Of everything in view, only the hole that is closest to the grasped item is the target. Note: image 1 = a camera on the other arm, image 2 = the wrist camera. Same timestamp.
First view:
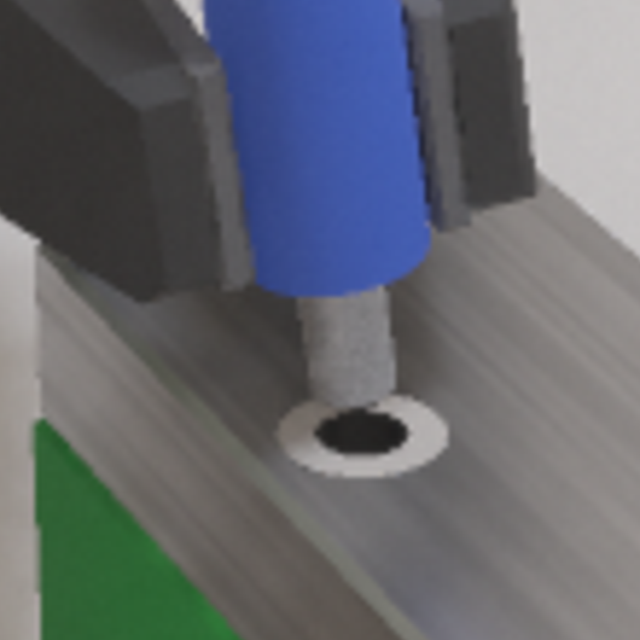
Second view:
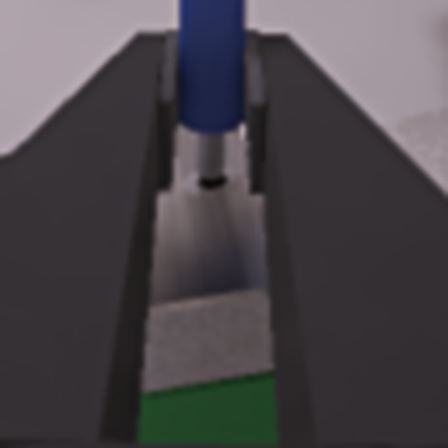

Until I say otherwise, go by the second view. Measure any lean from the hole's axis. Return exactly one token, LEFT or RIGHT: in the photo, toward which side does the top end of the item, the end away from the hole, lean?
RIGHT

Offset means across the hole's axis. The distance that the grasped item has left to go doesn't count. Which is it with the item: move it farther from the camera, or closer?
Move it farther from the camera, 1.3 mm.

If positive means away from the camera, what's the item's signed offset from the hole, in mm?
-1.3 mm

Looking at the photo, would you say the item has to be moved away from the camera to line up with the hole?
Yes
